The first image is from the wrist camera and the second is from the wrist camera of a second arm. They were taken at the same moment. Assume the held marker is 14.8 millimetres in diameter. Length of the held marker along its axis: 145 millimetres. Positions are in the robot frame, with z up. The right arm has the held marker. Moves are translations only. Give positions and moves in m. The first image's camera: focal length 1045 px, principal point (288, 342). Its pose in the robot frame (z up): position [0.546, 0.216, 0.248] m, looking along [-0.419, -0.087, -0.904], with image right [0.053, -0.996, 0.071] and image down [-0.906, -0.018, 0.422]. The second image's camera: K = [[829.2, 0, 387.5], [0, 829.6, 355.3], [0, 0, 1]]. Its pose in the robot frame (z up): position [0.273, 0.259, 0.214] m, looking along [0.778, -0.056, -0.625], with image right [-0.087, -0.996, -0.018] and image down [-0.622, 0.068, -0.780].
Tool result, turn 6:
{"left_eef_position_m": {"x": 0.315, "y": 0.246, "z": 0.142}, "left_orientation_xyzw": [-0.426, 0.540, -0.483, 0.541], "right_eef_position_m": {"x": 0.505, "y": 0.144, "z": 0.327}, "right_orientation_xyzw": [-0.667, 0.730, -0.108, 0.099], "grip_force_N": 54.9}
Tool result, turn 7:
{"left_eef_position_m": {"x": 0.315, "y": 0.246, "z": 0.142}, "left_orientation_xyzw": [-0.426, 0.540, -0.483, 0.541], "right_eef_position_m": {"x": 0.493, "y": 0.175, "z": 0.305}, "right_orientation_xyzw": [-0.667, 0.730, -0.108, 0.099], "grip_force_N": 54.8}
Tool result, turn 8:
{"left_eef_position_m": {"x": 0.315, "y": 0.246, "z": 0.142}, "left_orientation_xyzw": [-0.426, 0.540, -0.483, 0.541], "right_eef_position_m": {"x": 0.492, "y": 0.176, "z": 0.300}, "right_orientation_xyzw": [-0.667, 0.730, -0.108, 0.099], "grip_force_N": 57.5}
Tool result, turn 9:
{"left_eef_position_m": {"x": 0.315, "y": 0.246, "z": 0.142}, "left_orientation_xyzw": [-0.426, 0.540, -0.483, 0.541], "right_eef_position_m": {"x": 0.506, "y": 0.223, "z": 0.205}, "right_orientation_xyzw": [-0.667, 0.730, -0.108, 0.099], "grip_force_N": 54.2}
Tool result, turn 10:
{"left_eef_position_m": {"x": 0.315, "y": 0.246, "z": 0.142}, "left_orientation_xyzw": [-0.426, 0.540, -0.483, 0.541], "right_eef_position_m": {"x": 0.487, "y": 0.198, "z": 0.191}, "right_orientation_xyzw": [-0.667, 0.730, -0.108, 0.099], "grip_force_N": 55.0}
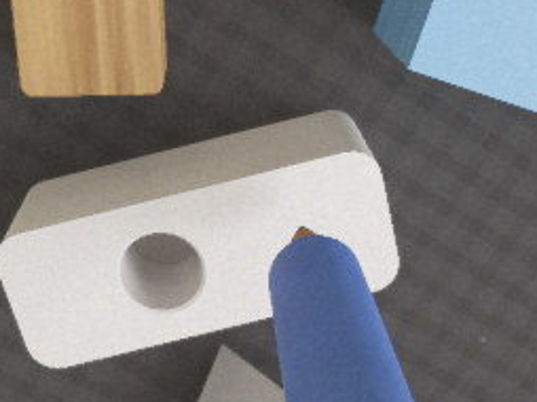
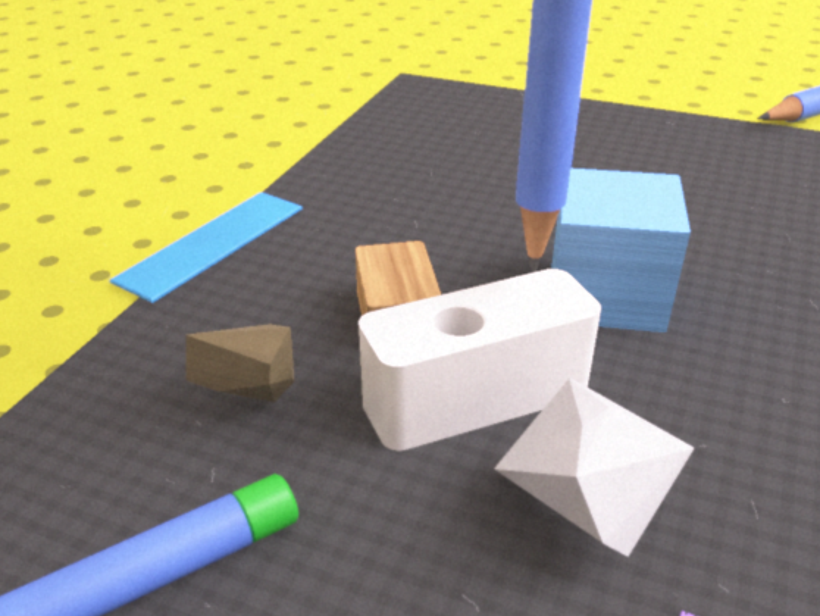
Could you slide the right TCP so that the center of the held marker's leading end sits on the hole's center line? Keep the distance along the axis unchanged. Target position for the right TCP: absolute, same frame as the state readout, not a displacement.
{"x": 0.475, "y": 0.223, "z": 0.191}

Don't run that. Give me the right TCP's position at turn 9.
{"x": 0.506, "y": 0.223, "z": 0.205}

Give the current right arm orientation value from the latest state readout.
[-0.667, 0.730, -0.108, 0.099]

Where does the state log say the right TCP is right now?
{"x": 0.487, "y": 0.198, "z": 0.191}

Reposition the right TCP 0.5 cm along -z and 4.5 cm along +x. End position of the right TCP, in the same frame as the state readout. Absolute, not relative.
{"x": 0.532, "y": 0.198, "z": 0.186}
